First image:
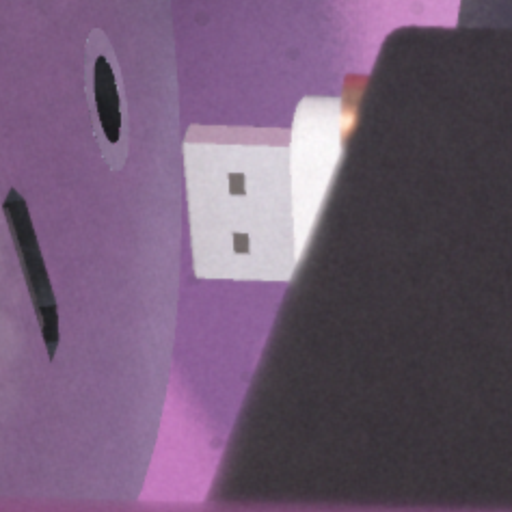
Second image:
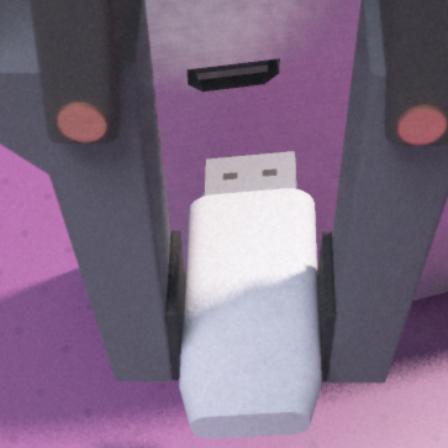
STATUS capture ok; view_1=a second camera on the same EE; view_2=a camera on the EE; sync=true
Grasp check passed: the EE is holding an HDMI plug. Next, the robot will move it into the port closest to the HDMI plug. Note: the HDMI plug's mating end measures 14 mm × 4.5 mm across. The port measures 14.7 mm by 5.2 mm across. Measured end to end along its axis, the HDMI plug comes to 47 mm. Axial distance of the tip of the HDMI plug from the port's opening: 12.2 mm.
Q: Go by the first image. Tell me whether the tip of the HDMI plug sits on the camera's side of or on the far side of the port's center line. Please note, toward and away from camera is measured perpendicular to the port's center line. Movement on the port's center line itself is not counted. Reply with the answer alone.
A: far side
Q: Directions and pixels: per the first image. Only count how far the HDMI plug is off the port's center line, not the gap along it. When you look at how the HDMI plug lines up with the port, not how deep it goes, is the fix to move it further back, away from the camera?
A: No
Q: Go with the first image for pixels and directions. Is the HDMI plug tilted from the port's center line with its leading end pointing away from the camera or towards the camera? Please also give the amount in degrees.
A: 1 deg towards
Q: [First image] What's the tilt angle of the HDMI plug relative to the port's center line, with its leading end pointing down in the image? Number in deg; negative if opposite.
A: -11
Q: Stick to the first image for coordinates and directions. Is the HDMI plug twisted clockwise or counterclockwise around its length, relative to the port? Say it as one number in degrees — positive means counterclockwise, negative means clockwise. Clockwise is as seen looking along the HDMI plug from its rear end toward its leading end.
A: 8
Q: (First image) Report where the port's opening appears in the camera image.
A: [34, 269]
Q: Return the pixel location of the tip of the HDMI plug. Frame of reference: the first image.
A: [193, 196]
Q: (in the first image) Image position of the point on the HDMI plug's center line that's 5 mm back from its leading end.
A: [252, 198]
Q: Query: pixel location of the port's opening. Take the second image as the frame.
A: [233, 76]
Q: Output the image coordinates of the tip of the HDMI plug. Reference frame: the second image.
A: [251, 164]
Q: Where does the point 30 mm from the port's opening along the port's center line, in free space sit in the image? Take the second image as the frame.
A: [267, 230]
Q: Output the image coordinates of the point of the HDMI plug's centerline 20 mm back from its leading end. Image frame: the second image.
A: [251, 264]
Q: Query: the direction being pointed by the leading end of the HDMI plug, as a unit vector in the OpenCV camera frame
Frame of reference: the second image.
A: [0.00, -0.85, 0.52]
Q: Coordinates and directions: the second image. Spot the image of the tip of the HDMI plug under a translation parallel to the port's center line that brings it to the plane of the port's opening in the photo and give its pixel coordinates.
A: [239, 106]
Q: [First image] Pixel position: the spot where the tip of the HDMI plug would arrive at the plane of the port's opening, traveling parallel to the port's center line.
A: [49, 217]
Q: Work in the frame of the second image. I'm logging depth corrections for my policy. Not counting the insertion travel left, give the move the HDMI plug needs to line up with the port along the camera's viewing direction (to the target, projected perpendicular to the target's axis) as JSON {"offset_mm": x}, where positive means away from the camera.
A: {"offset_mm": -7.0}
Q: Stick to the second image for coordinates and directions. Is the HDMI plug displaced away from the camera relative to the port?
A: Yes
